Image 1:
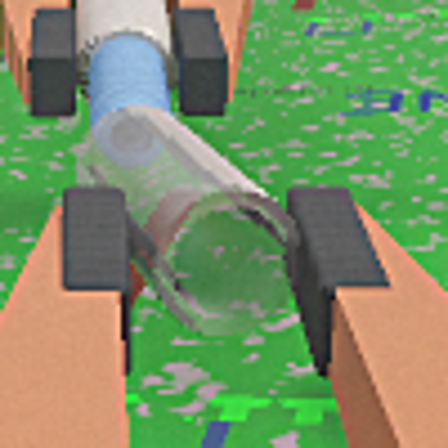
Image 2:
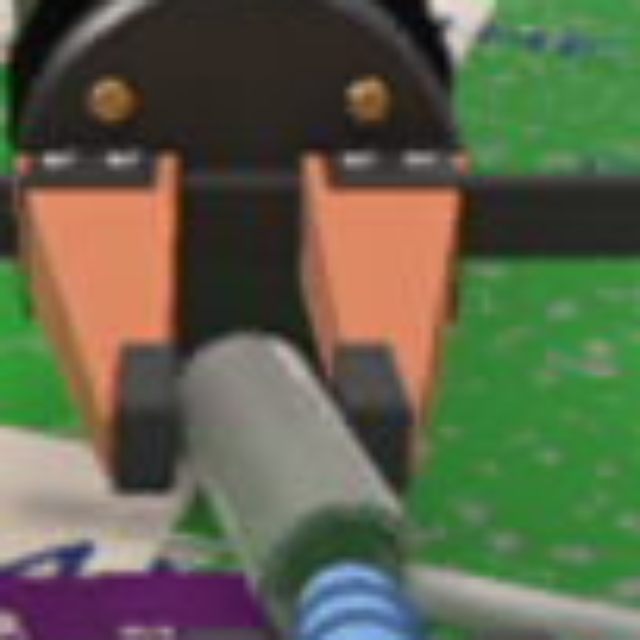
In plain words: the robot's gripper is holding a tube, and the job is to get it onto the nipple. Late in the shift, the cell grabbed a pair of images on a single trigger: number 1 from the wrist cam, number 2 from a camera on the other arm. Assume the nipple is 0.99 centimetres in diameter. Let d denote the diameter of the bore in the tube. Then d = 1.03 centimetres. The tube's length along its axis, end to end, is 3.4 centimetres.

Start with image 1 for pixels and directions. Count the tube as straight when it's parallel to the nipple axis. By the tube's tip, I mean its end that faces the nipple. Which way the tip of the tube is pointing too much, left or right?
It points too much to the left.

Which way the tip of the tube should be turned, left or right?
It should be turned to the right.

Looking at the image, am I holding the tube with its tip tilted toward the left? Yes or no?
Yes

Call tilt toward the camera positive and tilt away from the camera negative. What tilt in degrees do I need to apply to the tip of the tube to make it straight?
+6°

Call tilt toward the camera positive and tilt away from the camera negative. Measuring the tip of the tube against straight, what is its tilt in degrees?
-6°

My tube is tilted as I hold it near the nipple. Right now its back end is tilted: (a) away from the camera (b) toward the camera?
b
